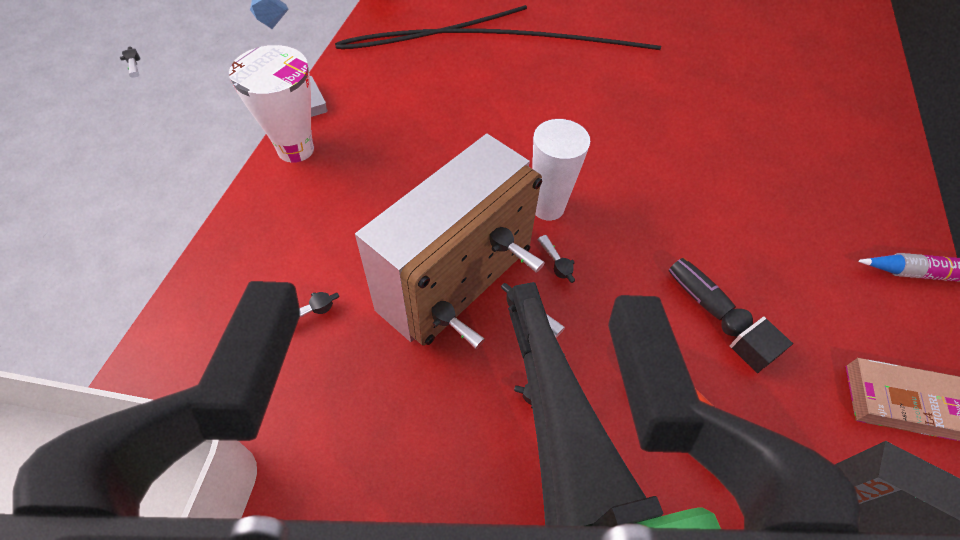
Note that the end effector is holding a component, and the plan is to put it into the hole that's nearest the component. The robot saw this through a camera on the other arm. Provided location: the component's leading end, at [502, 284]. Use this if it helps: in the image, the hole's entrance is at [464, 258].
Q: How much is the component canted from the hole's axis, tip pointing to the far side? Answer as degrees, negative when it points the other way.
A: 1
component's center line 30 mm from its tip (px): [546, 321]
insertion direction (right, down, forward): [-0.74, -0.57, 0.35]
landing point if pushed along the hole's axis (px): [465, 256]
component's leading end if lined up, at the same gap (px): [501, 286]
